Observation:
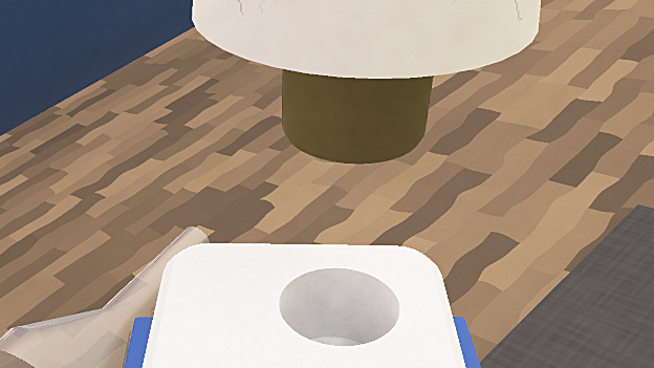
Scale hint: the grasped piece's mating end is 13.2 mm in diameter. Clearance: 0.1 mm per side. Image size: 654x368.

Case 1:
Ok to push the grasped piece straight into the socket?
Yes. It's lined up and straight, so guide it straight in.
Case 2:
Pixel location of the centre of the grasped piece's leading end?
[352, 130]
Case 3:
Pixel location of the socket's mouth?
[339, 304]
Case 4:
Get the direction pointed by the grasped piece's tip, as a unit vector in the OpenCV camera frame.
[0.00, 0.78, 0.62]
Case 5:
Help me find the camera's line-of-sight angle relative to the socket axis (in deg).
50.0
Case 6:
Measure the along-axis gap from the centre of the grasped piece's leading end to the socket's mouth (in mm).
21.2
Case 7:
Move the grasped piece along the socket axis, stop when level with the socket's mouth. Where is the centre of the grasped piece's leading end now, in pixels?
[339, 304]
